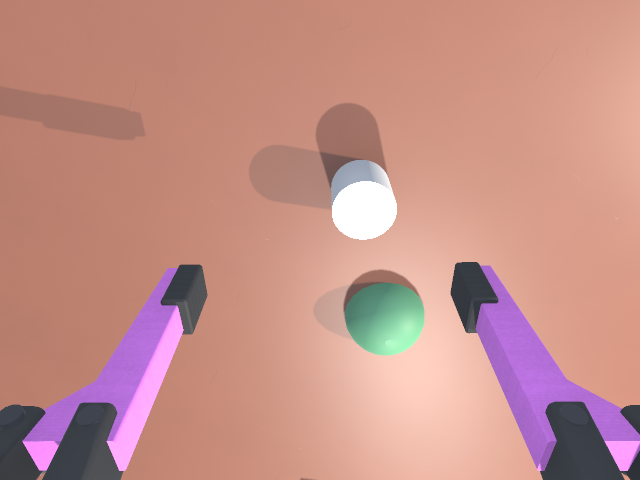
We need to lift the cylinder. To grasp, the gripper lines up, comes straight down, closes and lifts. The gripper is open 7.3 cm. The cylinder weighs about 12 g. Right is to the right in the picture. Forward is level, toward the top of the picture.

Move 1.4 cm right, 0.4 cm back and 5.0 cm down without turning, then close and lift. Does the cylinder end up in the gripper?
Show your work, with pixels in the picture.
Open fingertips: (270, 214) and (452, 212)
Their height above the table: 2.9 cm
Way in: clear.
Between the pads: nothing. They close 0.4 cm short of it.
Answer: No

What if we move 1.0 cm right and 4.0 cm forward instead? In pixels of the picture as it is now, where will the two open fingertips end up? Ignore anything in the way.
(224, 151) and (518, 147)

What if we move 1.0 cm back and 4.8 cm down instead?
(237, 230) and (418, 228)
